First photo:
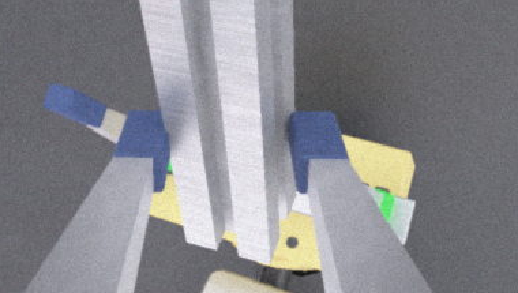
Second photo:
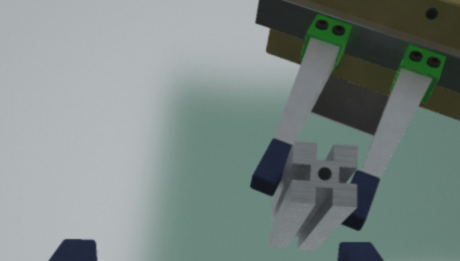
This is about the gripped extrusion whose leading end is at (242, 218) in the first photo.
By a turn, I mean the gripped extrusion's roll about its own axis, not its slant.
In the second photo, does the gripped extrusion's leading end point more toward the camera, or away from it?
Toward

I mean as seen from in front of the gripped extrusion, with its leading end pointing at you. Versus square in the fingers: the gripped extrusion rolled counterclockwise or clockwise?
Counterclockwise

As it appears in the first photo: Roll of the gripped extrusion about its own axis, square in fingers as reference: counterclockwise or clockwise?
Clockwise
